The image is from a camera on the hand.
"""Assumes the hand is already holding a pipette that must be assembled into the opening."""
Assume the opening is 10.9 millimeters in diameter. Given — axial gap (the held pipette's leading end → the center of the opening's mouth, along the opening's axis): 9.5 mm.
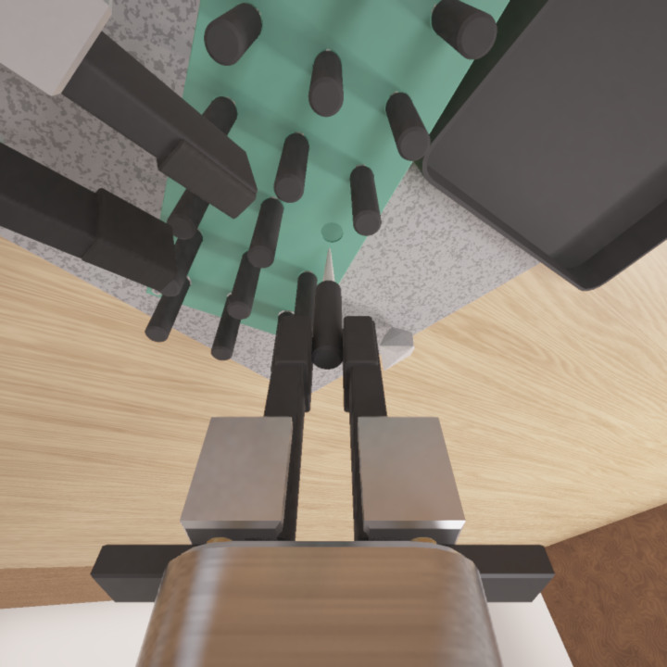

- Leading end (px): (329, 249)
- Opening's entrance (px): (331, 232)
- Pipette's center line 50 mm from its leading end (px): (328, 309)
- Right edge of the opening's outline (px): (343, 232)
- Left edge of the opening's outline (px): (320, 232)
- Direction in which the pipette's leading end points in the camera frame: [0.00, -0.62, 0.78]
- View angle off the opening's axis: 30°
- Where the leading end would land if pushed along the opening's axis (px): (329, 238)
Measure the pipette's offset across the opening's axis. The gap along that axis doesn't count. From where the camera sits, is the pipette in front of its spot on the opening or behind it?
behind
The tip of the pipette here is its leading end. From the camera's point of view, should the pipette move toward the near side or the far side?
Toward the near side.
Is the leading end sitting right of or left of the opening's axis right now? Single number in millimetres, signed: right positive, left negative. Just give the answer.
-1.2
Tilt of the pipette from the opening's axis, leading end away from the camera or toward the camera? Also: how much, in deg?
Away, 6°
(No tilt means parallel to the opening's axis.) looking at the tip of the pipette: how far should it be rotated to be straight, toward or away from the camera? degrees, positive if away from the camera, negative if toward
-6°
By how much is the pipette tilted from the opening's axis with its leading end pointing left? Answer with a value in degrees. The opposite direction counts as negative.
0
